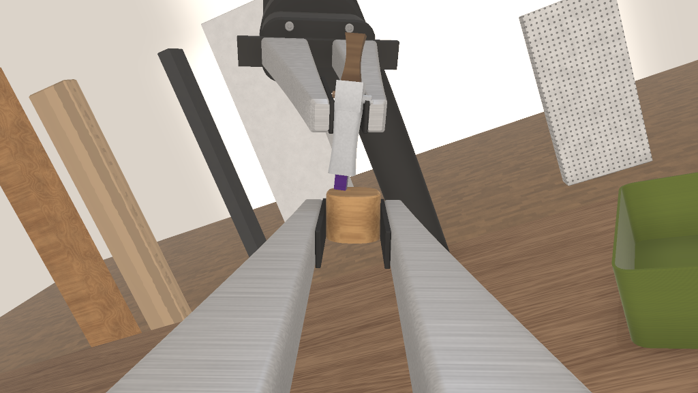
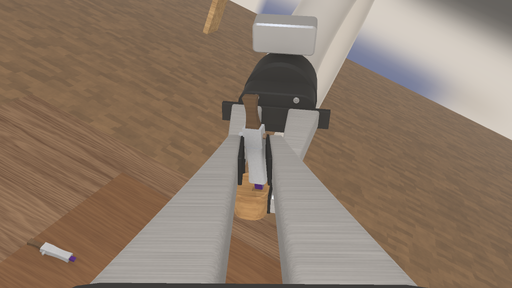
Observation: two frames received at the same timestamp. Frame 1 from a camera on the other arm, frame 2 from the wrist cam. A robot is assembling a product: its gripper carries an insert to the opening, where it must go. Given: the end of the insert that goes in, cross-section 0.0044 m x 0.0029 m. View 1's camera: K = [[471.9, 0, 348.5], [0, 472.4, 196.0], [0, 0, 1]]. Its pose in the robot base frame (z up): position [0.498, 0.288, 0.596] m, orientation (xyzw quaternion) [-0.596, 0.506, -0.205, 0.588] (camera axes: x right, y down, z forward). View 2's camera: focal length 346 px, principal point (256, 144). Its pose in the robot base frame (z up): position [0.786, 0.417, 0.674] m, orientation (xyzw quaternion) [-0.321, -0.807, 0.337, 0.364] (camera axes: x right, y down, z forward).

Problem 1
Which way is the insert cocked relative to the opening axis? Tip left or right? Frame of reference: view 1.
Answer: left
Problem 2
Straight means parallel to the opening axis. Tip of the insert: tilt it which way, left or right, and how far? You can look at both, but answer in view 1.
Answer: 5.4° to the right
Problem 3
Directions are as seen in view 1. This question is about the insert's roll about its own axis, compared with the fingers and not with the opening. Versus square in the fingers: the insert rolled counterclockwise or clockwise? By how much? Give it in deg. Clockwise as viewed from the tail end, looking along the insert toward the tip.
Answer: Unclear from this view: somewhere between 22.0 degrees clockwise and 16.0 degrees counterclockwise. I'd look again from closer, or from another side.
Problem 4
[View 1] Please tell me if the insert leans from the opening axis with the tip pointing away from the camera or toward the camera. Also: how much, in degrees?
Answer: 0.2 degrees away
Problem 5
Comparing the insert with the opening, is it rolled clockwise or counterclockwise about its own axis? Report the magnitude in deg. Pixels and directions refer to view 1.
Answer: Hard to tell from this view: probably between 31.0 degrees clockwise and 7.0 degrees counterclockwise. I'd look again from closer, or from another side.
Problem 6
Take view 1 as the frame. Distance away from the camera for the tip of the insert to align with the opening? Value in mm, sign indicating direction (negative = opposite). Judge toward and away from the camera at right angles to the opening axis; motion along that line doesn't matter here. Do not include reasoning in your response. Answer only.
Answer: +1.1
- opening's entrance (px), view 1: (343, 189)
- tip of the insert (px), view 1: (340, 189)
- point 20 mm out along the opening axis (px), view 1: (344, 134)
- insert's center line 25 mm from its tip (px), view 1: (347, 119)
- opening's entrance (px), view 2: (257, 189)
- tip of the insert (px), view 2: (259, 187)
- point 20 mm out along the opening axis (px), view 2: (257, 159)
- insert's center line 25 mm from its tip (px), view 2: (255, 149)
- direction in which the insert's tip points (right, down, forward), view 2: [0.08, 0.84, 0.53]
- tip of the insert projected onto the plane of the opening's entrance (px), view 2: (259, 188)
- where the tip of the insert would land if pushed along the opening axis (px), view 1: (340, 190)
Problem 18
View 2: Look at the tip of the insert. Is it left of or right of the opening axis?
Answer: right
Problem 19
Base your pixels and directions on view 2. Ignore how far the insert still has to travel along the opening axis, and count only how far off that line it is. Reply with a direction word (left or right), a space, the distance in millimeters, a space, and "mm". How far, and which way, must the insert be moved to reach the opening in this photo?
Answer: left 1.4 mm
